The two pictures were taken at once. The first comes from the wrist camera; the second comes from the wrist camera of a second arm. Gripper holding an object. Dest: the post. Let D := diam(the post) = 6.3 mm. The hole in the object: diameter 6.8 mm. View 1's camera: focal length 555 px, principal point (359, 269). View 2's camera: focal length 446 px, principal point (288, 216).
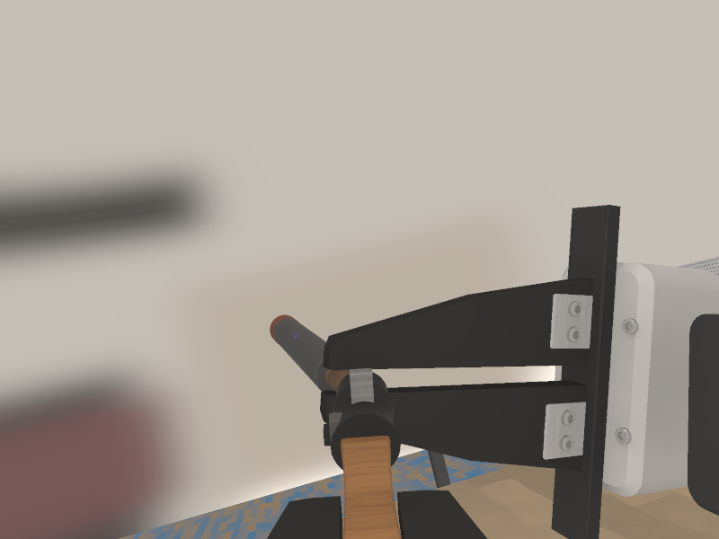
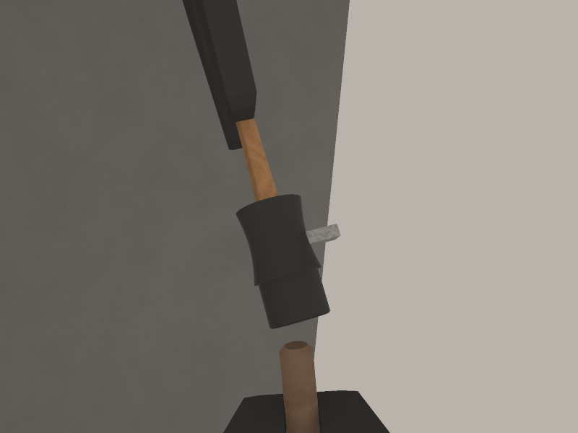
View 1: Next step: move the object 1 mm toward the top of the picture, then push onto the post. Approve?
No. That move goes the wrong way. Tilt the object's back end 16 degrees right and 9 degrees toward the top of the picture, pivoting on its leading end. Shift the object 1 mm toward the bottom of the picture. Then slide it straight on.
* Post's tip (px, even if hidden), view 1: (357, 394)
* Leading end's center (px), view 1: (362, 393)
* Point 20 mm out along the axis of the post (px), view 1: (386, 420)
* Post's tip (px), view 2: (295, 345)
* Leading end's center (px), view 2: (300, 320)
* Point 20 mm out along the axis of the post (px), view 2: (285, 239)
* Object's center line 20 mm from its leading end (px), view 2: (272, 219)
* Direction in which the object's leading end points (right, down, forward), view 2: [0.27, 0.94, -0.19]
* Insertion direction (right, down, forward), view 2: [0.09, 0.99, 0.07]
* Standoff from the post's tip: 4 mm
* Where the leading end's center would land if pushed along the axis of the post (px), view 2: (302, 343)
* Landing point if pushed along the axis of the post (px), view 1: (356, 388)
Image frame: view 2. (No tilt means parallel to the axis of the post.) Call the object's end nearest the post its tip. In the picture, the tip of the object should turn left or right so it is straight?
left
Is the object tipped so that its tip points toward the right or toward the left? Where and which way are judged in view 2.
Its tip points toward the right.
